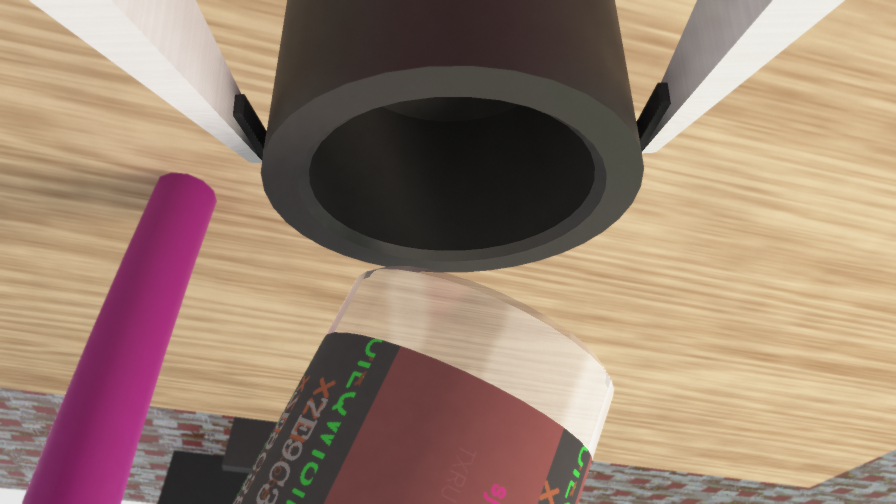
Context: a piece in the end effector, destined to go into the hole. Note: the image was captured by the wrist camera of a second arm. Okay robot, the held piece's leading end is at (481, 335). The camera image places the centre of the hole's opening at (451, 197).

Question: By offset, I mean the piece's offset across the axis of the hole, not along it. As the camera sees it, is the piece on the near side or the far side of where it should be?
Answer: the far side
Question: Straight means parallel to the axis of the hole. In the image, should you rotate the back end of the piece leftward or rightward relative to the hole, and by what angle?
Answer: Rightward, 24°
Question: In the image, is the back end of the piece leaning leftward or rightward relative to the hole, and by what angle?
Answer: Leftward, 24°
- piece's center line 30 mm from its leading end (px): (416, 484)
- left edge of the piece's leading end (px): (370, 289)
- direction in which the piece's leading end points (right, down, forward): [0.41, -0.82, 0.39]
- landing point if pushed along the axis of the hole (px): (477, 213)
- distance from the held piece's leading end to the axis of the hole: 9 mm
